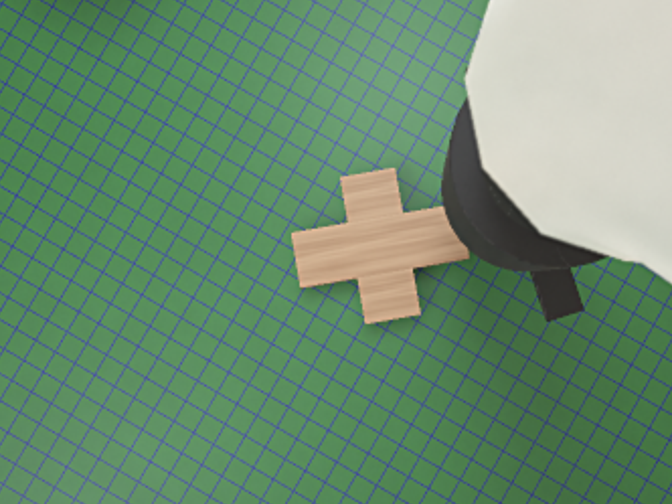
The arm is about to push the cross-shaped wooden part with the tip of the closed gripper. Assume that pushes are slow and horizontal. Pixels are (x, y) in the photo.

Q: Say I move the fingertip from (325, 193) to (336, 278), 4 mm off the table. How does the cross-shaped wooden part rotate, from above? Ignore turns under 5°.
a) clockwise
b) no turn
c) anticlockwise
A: c
